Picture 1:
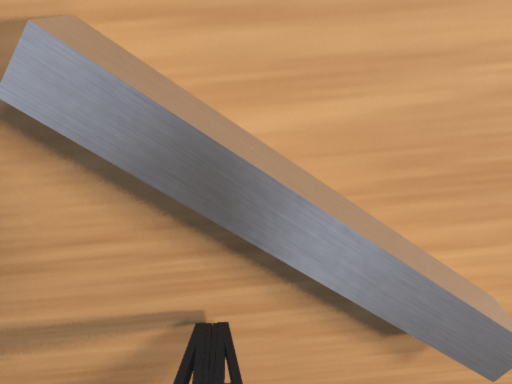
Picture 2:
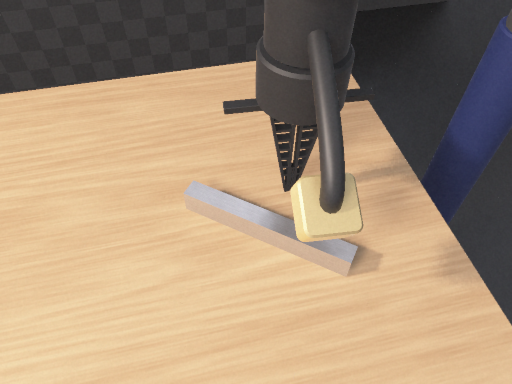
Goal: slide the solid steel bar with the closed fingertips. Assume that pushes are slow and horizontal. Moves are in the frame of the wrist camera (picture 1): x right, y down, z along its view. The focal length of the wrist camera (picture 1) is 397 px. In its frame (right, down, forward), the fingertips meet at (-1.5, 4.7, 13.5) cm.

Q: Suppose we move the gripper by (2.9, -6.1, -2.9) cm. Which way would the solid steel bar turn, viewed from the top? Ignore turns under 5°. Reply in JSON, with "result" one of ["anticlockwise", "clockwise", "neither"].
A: {"result": "clockwise"}

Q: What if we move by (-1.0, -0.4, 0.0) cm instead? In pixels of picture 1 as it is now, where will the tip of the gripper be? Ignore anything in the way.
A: (184, 317)

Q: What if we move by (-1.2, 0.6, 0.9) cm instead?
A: (182, 337)

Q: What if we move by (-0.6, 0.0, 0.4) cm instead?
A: (197, 324)

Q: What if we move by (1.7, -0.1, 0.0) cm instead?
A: (262, 327)
